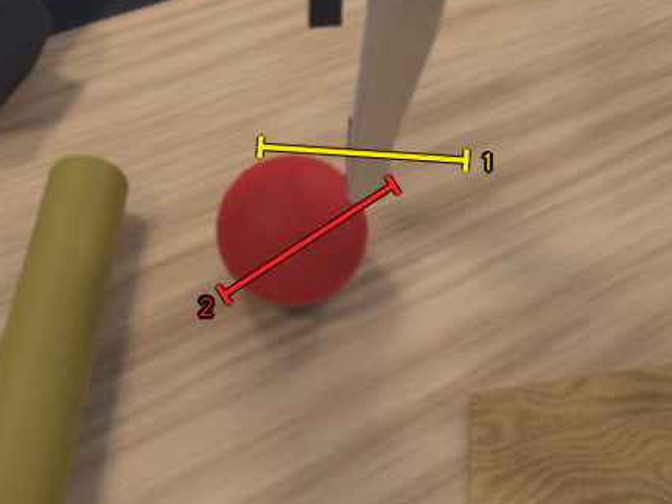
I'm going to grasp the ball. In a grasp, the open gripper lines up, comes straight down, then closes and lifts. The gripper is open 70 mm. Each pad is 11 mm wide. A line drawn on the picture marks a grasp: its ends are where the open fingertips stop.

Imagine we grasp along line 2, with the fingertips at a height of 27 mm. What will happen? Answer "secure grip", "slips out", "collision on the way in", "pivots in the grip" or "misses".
secure grip
